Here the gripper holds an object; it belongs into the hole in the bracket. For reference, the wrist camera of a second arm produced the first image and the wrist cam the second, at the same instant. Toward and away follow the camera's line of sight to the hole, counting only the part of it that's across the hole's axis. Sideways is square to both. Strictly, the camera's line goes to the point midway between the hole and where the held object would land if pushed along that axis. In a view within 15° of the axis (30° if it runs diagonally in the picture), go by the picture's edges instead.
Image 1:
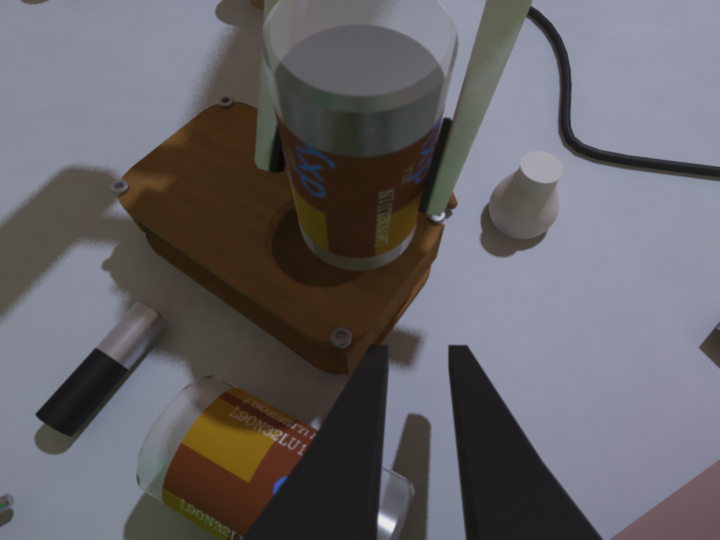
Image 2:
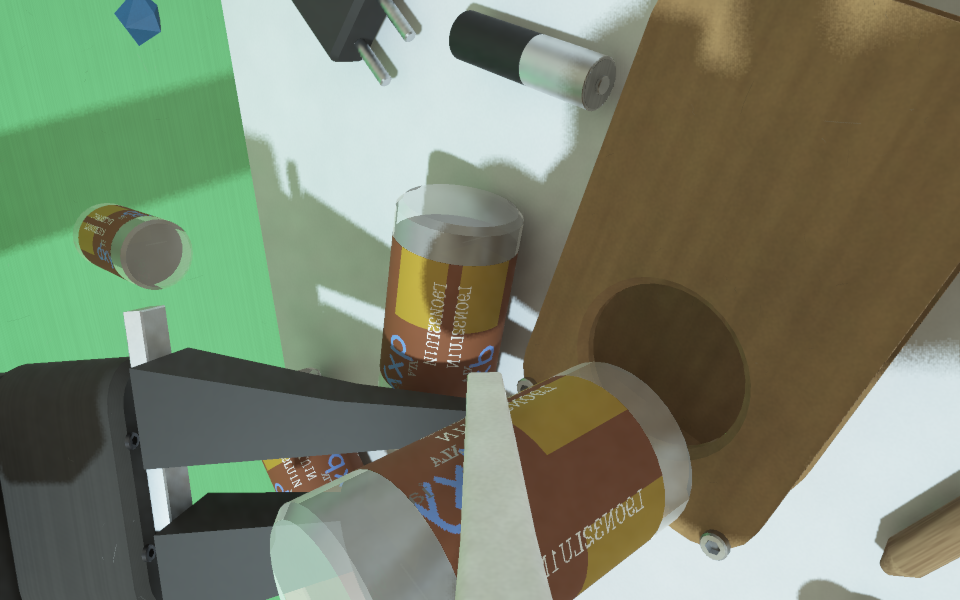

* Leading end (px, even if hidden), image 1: (357, 220)
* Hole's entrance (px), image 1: (324, 236)
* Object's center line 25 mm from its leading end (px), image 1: (358, 176)
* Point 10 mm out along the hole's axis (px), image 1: (322, 219)
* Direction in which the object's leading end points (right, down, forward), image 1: [-0.01, 0.41, 0.91]
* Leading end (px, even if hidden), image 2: (620, 442)
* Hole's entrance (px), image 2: (655, 370)
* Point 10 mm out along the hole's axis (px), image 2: (632, 384)
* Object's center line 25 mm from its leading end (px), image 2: (541, 490)
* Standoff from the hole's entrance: 13.9 mm
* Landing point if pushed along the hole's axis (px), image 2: (652, 419)
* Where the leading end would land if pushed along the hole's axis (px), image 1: (358, 243)
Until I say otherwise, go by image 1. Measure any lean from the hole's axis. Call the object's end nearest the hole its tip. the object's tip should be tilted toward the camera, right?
yes
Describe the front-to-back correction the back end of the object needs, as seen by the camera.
Leaning away from the camera
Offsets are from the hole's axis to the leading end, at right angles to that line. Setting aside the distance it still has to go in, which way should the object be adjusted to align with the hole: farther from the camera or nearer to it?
Farther
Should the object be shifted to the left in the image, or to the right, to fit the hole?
It should be shifted to the left.
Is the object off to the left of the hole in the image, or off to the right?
It's off to the right.
